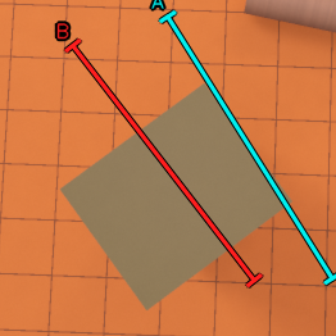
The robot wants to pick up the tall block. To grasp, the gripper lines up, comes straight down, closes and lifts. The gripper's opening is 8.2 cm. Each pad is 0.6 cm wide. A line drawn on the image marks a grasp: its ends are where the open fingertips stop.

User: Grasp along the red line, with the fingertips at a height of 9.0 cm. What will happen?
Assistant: It's held firmly, and lifts cleanly.
